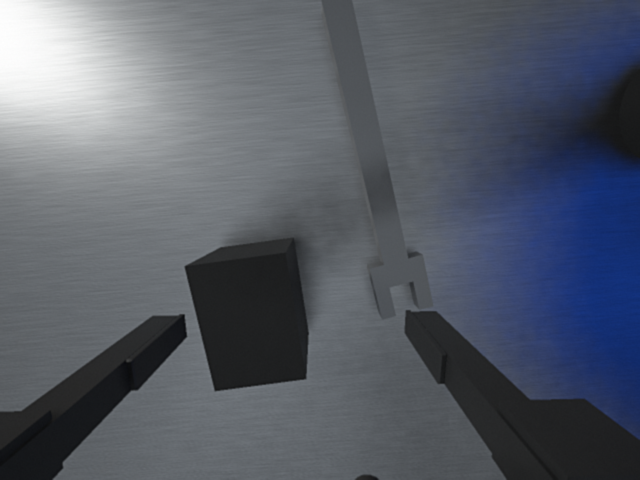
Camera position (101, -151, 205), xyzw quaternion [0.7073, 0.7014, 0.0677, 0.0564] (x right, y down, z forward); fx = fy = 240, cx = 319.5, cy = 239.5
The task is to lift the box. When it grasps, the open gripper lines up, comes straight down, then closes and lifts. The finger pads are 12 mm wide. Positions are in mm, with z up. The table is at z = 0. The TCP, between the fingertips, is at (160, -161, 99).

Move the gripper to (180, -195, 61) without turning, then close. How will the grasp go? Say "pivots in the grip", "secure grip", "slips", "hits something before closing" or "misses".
misses
